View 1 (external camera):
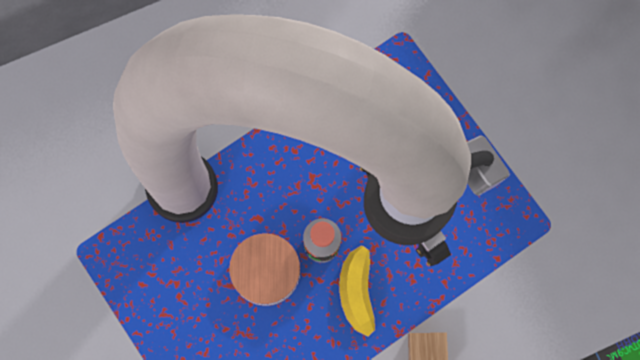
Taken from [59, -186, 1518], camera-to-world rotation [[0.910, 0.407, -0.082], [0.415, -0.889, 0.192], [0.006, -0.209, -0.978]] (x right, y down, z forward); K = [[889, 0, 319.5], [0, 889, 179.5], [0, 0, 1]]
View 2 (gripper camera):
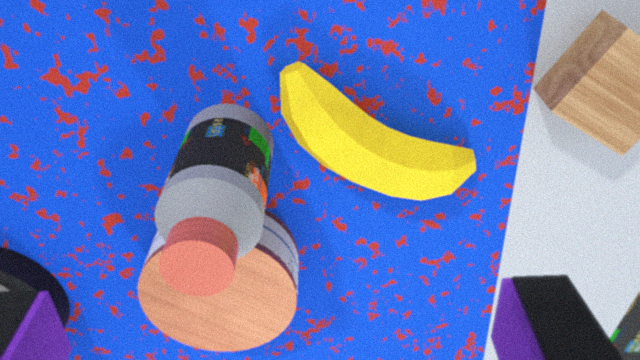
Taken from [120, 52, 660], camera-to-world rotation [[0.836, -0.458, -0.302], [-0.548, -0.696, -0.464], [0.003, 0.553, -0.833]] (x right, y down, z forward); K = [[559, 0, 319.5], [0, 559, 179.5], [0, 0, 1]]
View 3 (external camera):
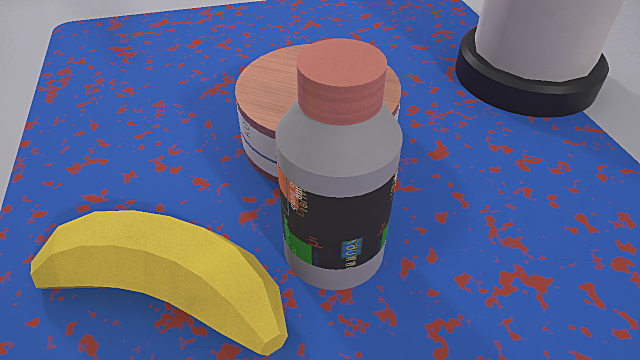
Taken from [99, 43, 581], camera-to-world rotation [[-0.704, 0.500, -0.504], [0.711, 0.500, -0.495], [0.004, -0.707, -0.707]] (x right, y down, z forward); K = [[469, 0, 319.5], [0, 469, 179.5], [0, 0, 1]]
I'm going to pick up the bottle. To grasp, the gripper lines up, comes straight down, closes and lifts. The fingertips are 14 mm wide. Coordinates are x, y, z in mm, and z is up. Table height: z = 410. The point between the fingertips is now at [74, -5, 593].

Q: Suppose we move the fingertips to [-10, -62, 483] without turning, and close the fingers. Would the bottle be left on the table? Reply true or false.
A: true

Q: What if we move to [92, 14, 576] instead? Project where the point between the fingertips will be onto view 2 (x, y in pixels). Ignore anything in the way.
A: [304, 137]

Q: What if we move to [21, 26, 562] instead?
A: [10, 222]

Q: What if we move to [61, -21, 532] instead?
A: [286, 203]

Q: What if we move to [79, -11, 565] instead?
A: [319, 225]
